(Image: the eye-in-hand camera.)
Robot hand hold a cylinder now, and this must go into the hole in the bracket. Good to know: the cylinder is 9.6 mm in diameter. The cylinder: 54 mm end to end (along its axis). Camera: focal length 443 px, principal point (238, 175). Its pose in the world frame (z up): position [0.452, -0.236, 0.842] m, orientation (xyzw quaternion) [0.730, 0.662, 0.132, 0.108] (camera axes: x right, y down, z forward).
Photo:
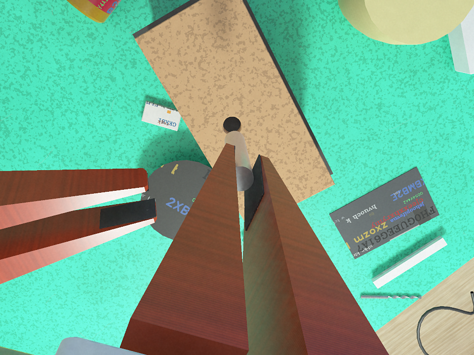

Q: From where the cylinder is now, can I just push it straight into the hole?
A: Yes. It's lined up and straight, so push it straight in.
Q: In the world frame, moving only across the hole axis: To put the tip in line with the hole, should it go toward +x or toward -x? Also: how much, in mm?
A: 0.0 mm
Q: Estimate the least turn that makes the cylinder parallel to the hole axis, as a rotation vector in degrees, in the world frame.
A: [0, 0, 0]
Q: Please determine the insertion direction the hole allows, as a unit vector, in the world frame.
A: [0.00, 0.00, -1.00]
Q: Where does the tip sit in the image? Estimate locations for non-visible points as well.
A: (234, 140)
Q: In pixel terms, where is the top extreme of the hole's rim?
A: (232, 116)
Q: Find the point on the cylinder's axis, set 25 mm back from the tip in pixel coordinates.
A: (236, 155)
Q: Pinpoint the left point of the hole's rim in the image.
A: (223, 125)
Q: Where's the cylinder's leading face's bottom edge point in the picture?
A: (234, 150)
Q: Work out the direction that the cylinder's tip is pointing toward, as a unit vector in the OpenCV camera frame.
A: [-0.05, -0.33, 0.94]
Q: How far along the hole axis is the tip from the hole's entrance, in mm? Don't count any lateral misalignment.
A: Hard to tell from nearly end-on: about 11 to 36 mm. A side view would settle it.
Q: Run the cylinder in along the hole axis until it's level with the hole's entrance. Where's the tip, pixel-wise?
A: (232, 125)
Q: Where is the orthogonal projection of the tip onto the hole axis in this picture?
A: (234, 140)
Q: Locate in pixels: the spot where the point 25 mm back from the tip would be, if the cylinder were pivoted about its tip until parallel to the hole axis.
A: (237, 156)
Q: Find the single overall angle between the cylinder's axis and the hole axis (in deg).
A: 0°
